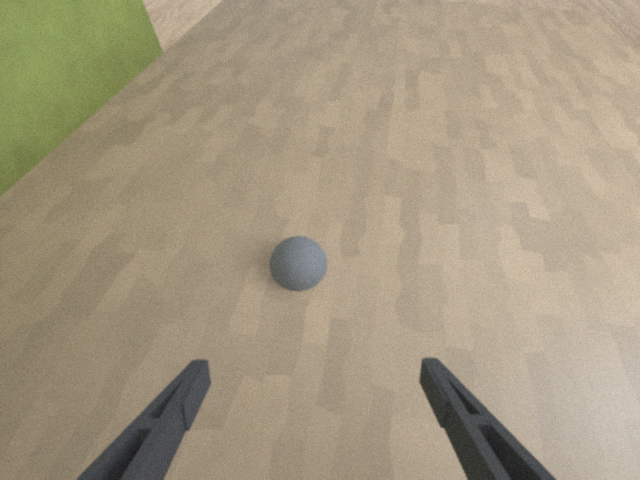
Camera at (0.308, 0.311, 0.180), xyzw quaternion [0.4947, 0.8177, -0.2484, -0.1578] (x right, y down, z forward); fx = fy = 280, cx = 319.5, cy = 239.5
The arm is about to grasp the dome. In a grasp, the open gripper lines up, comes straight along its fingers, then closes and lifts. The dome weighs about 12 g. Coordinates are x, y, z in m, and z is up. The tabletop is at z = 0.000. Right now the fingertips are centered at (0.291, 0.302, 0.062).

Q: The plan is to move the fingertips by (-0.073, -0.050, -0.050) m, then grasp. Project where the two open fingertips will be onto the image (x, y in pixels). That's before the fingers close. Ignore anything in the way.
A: (244, 249) and (358, 249)

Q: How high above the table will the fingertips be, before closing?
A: 0.012 m

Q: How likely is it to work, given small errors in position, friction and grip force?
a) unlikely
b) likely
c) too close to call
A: b
